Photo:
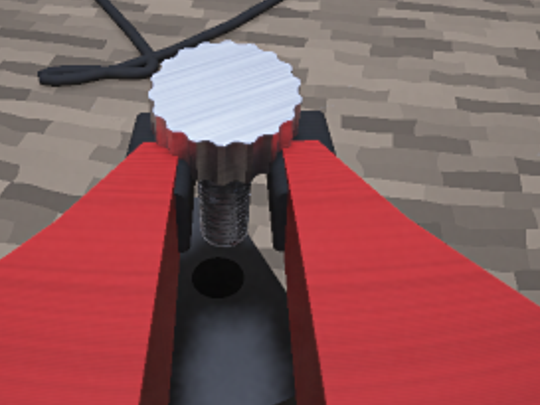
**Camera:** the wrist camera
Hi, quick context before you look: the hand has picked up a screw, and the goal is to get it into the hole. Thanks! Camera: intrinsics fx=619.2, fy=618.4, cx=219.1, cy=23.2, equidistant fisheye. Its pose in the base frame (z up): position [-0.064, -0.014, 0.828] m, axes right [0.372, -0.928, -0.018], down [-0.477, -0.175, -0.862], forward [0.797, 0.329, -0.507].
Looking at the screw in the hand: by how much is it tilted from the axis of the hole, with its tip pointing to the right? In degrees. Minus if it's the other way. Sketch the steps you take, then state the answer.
Tip at (223, 228)
30 mm back along its center line: (224, 125)
If it were straight, that would be at (221, 112)
The difference has a component of 2.7 px to the right
At about 6.0 px/mm, that's 2.7 / 6.0 = 0.4 mm
Its top leans asin(0.4 / 30) = 1° that way, so its tip points to the left
Answer: -1
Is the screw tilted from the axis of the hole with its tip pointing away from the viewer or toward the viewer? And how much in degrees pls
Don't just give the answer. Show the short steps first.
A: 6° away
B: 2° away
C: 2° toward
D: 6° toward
Tip at (223, 228)
30 mm back along its center line: (224, 125)
If it were straight, that would be at (221, 112)
The difference has a component of 12.3 px toward the viewer
At about 3.79 px/mm, that's 12.3 / 3.79 = 3.2 mm
Its top leans asin(3.2 / 30) = 6° that way, so its tip points away from the viewer
Answer: A
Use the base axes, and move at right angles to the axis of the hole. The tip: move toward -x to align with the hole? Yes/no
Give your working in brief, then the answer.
Move to the right ≈ -1.5 mm, along [0.39, -0.92, 0.00]
Move away from the viewer ≈ -2.7 mm, along [0.92, 0.39, 0.00]
x: -1.5 × 0.39 + -2.7 × 0.92 = -3.1 mm
Answer: Yes
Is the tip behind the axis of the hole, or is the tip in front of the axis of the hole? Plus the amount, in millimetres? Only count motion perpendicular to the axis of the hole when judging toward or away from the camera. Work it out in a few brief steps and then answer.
Tip at (223, 228), hole at (218, 277)
Gap along the axis ≈ 13.1 mm
Pushed straight in, it lands at (224, 267)
Its miss has a component of 9.9 px away from the viewer
Scale that way ≈ 3.68 px/mm
Offset = 9.9 / 3.68 = 2.7 mm
Answer: 2.7 mm behind
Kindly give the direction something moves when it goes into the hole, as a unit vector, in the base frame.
[0.00, 0.00, -1.00]
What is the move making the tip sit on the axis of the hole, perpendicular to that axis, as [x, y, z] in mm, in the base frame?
[-3.0, 0.3, 0.0]
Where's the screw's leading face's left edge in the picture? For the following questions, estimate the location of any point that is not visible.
(199, 228)
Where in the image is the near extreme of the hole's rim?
(218, 298)
